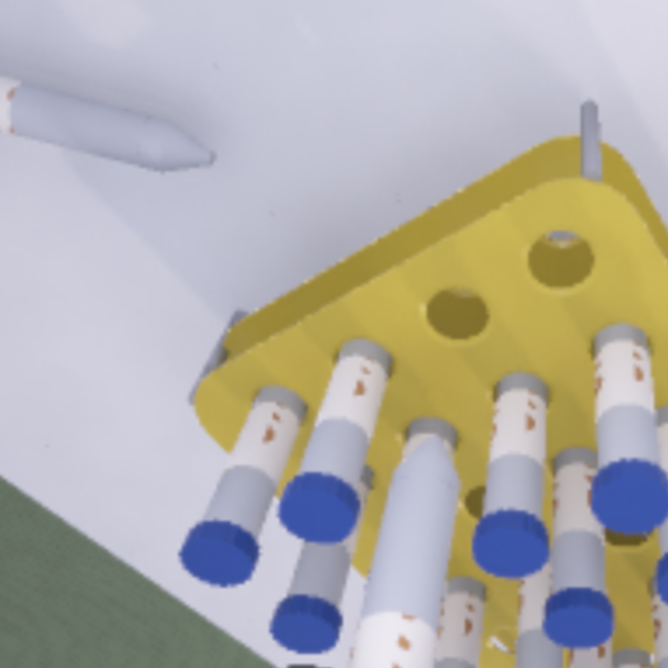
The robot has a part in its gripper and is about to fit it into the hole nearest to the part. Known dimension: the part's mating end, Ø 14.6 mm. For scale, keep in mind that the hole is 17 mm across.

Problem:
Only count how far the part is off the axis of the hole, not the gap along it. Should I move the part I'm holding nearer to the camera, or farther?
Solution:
I should move it nearer.

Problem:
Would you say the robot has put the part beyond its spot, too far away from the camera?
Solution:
Yes

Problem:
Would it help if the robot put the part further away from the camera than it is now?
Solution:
No
